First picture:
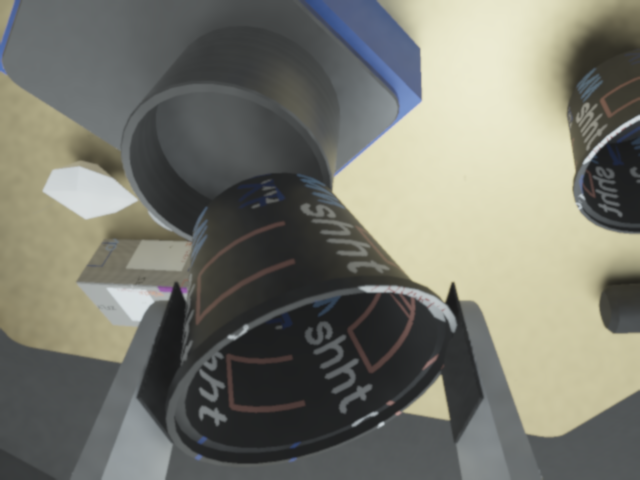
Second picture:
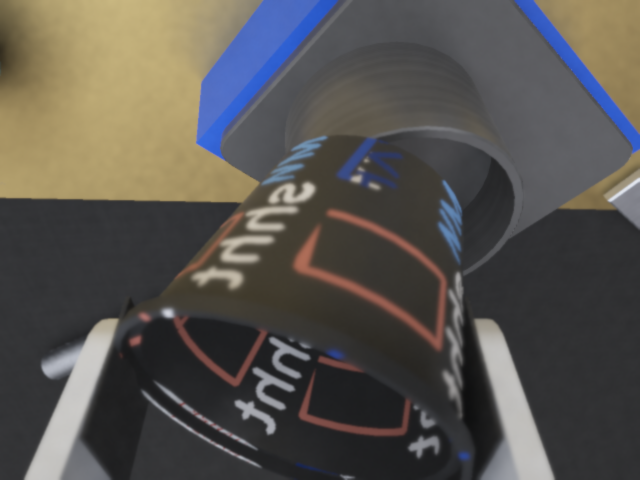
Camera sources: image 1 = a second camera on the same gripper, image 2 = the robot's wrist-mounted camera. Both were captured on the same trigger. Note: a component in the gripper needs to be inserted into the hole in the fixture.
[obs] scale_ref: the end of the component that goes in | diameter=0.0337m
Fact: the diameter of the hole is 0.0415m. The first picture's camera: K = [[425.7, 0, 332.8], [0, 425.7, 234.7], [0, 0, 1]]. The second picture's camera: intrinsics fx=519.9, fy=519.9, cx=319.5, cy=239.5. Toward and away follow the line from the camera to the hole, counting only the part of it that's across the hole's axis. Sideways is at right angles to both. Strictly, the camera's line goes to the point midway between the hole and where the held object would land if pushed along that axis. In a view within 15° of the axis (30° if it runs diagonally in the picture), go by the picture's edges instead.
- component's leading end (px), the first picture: (272, 238)
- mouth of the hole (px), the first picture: (228, 183)
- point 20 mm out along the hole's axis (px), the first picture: (201, 249)
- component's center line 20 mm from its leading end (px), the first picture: (296, 307)
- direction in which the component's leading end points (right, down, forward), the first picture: [-0.32, -0.63, 0.71]
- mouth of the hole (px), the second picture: (405, 226)
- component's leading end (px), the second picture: (362, 216)
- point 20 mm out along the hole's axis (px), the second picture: (427, 311)
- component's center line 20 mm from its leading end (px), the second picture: (325, 311)
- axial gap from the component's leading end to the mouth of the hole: 6.6 mm
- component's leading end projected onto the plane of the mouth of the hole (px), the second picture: (357, 191)
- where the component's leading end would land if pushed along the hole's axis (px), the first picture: (277, 218)
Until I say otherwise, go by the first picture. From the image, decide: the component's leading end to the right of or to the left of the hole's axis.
right
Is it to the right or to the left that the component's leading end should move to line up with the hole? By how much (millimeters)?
12.6 mm left
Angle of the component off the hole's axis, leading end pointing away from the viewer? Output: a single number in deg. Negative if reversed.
10.4
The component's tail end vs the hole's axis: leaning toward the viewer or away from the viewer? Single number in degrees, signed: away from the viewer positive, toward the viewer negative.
-10.4
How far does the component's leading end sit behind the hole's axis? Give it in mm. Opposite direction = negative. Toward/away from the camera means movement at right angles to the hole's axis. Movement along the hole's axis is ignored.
5.5
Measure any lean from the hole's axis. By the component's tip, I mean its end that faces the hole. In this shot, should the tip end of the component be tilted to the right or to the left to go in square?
It should be tilted to the right.
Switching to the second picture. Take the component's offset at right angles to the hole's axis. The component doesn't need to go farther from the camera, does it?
Yes, it does.
